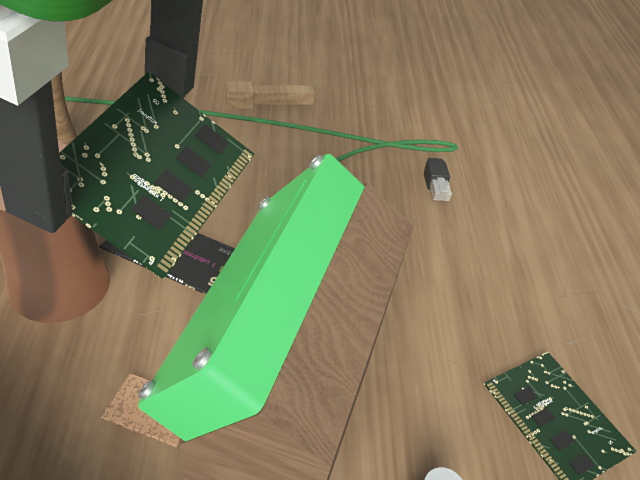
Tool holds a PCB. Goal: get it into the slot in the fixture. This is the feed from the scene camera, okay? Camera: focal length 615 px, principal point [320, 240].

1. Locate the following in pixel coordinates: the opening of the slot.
[274, 234]
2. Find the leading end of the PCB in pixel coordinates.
[213, 210]
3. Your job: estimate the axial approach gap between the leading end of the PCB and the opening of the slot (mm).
21.8 mm
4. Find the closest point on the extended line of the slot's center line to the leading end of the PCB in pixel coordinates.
[227, 194]
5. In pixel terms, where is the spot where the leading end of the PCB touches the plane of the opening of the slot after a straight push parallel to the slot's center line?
[260, 250]
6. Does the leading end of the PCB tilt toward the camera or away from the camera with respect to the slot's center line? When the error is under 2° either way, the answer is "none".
Toward
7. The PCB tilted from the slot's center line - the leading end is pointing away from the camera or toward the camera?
Toward
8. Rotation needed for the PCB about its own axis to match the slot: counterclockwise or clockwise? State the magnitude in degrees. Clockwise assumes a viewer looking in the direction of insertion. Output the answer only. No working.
Counterclockwise, 2.2°
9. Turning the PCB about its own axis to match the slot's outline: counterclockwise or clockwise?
Counterclockwise
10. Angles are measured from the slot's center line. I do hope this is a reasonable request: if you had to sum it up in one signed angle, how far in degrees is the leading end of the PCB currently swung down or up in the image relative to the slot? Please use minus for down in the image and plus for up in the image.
+4.2°
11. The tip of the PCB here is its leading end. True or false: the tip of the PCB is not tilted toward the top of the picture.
False
